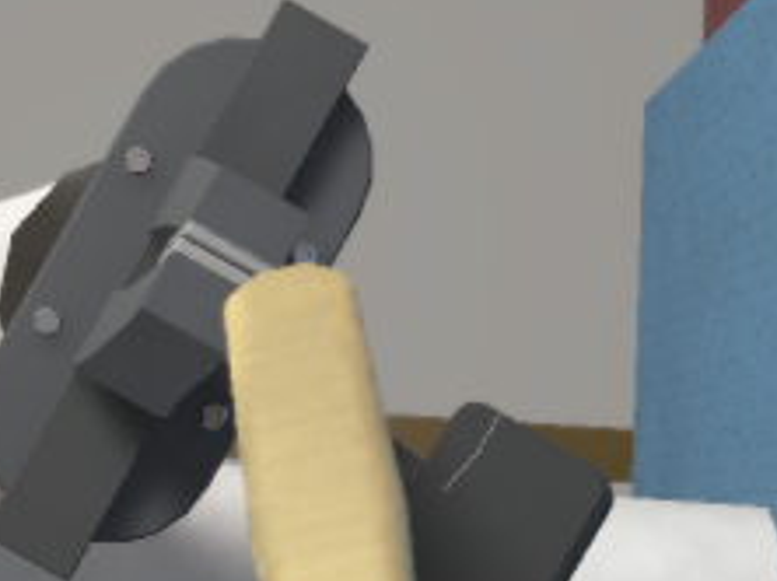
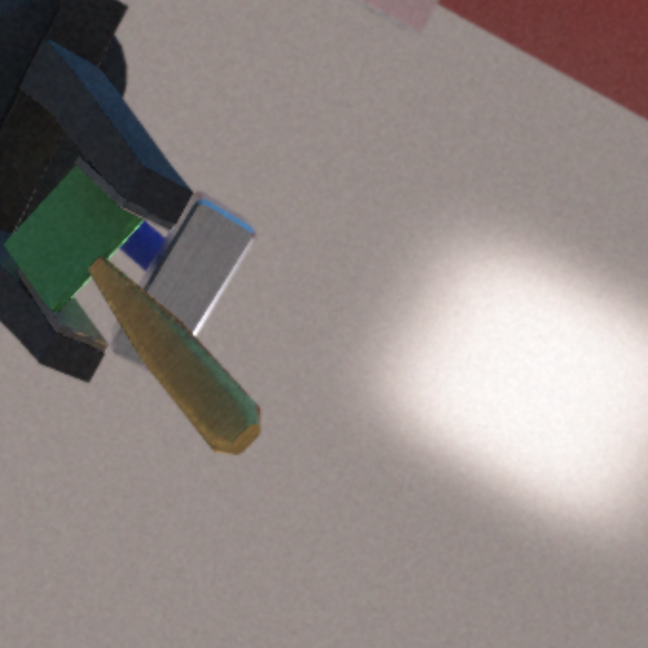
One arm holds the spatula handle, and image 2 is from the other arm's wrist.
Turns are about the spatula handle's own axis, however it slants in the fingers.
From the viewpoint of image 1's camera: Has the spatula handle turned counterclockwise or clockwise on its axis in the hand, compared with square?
counterclockwise

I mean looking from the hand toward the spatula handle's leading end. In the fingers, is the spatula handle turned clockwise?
no

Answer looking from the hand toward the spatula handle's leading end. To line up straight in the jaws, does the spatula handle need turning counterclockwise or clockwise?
clockwise

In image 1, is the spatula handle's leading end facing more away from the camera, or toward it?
away
